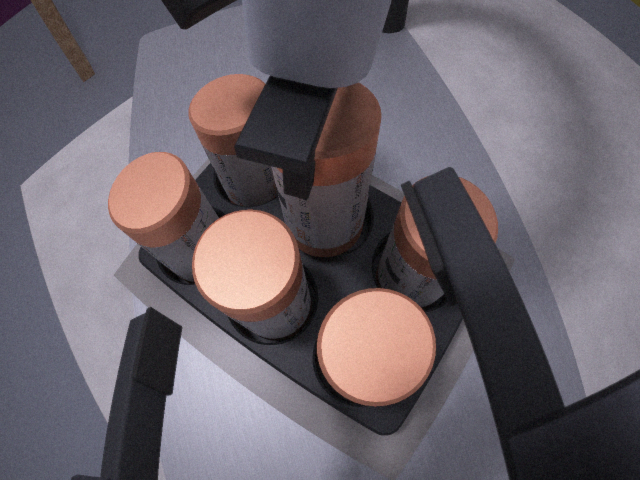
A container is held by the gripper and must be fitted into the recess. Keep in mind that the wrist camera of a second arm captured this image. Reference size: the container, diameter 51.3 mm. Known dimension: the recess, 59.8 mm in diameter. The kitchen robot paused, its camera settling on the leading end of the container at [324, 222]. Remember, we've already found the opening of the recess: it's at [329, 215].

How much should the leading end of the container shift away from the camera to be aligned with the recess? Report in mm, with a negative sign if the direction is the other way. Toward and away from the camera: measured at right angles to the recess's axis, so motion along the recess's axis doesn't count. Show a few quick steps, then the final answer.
Leading end at [324, 222], recess at [329, 215]
Gap along the axis ≈ 10.2 mm
Pushed straight in, it lands at [324, 228]
Its miss has a component of 13.0 px nearer to the camera
Scale that way ≈ 1.29 px/mm
Offset = 13.0 / 1.29 = 10.1 mm
Final answer: 10.1

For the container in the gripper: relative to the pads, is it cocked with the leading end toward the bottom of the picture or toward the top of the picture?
down

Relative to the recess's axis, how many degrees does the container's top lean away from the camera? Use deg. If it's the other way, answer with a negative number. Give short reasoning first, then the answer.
Leading end at [324, 222]
50 mm back along its center line: [323, 182]
If it were straight, that would be at [322, 184]
The difference has a component of 2.4 px further from the camera
At about 1.55 px/mm, that's 2.4 / 1.55 = 1.5 mm
Its top leans asin(1.5 / 50) = 2° that way, so its leading end points nearer to the camera
Final answer: 2

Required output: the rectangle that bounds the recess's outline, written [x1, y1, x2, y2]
[287, 180, 371, 255]

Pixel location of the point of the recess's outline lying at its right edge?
[371, 214]

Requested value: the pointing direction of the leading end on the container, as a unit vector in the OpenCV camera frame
[0.02, 0.40, 0.91]
